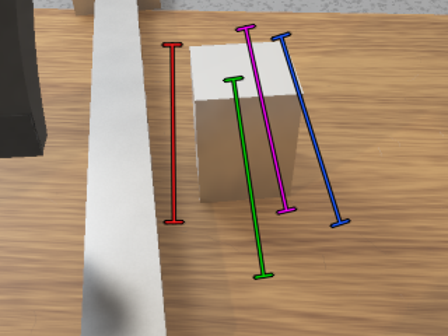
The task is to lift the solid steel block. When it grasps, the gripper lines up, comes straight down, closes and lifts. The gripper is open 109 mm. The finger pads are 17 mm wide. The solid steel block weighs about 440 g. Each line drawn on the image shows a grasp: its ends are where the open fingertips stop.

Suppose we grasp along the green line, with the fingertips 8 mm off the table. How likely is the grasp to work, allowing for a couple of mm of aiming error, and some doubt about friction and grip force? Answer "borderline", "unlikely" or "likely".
likely
